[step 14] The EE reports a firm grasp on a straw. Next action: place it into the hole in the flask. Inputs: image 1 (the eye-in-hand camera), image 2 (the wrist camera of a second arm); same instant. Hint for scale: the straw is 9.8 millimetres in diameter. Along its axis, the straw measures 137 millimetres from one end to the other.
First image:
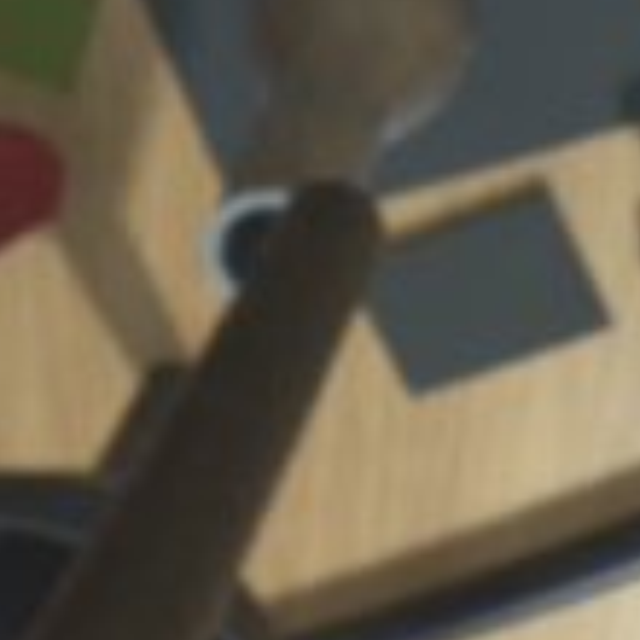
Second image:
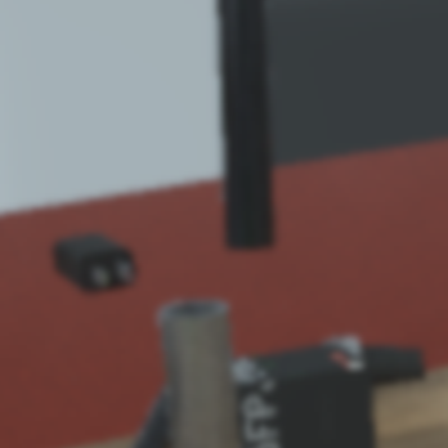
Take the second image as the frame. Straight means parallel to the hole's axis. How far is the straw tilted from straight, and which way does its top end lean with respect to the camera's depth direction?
4 degrees, top end away from the camera
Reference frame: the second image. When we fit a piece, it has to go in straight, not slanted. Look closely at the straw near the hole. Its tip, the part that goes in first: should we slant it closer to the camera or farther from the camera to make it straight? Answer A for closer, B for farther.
B
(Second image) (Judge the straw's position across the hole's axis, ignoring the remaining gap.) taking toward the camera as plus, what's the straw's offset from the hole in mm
+3 mm
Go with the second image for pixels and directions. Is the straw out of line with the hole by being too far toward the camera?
Yes
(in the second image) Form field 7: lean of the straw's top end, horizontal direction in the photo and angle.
Right, 3°
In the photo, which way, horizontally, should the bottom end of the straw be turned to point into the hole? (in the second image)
Right
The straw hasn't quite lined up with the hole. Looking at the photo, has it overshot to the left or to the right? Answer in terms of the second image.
It has overshot to the right.
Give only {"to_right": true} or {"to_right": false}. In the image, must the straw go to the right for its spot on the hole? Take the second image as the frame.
{"to_right": false}
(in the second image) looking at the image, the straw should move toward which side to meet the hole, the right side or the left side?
the left side
